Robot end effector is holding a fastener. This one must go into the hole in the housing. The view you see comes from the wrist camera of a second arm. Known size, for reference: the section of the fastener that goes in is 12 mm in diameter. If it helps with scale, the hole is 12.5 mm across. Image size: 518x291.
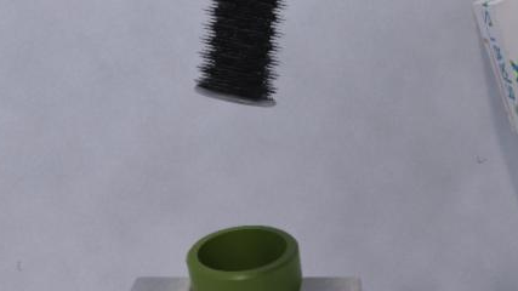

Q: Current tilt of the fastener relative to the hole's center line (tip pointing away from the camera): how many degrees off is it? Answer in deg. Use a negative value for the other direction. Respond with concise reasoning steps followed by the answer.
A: If it were straight, the fastener would be seen about 72° from end-on
It's seen about 85° from end-on
Its rear end leans 85 - 72 = 13° farther from the camera, so its tip points closer to the camera
So: -13

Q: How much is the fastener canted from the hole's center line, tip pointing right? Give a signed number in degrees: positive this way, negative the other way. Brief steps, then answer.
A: Tip at (235, 99)
10 mm back along its center line: (243, 27)
If it were straight, that would be at (223, 27)
The difference has a component of 20.1 px right
At about 7.36 px/mm, that's 20.1 / 7.36 = 2.7 mm
Its rear end leans asin(2.7 / 10) = 16° that way, so its tip points left
So: -16

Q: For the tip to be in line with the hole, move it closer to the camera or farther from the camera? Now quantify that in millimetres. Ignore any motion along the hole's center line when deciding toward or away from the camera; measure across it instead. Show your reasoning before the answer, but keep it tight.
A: Tip at (235, 99), hole at (242, 249)
Gap along the axis ≈ 16.7 mm
Pushed straight in, it lands at (252, 204)
Its miss has a component of 43.1 px farther from the camera
Scale that way ≈ 3.0 px/mm
Offset = 43.1 / 3.0 = 14.4 mm
So: closer, 14.4 mm
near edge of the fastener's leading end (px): (238, 103)
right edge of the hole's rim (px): (286, 243)
